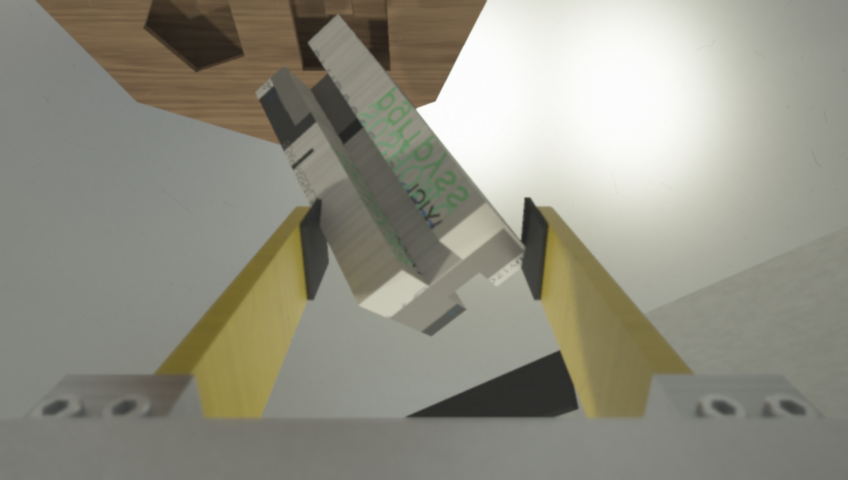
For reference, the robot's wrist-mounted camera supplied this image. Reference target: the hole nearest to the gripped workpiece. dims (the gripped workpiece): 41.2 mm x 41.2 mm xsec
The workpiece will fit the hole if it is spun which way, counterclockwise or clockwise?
clockwise
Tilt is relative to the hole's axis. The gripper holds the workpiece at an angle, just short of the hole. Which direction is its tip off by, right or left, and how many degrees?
Left, 25.6 degrees
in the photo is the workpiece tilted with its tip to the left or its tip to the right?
left
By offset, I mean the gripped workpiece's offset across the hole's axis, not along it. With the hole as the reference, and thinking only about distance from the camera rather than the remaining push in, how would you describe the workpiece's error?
Further from the camera than the target
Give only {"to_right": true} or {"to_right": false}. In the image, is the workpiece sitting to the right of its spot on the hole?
{"to_right": true}
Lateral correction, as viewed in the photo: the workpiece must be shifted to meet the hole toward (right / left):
Left
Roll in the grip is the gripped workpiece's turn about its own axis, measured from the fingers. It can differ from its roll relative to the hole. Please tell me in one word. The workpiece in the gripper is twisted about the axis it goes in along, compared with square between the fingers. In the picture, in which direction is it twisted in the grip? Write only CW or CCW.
CCW
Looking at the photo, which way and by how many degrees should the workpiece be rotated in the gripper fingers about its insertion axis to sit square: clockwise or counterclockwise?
clockwise, 31.1°
